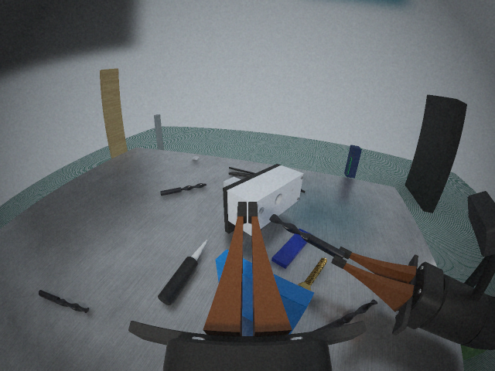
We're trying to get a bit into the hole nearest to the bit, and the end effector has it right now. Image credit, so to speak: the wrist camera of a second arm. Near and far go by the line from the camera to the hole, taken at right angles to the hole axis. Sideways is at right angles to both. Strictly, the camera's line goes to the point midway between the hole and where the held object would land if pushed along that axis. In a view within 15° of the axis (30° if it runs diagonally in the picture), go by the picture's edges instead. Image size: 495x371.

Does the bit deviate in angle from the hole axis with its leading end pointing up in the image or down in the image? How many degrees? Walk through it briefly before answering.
Leading end at [271, 216]
50 mm back along its center line: [305, 236]
If it were straight, that would be at [305, 234]
The difference has a component of 1.1 px down in the image
At about 0.87 px/mm, that's 1.1 / 0.87 = 1.3 mm
Its tail end leans asin(1.3 / 50) = 1° that way, so its leading end points up in the image
Answer: Up, 1 degree
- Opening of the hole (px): [261, 210]
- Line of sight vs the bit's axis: 66 degrees
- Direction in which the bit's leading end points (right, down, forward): [-0.73, -0.37, 0.57]
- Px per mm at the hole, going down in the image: 0.8
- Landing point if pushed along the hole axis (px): [261, 211]
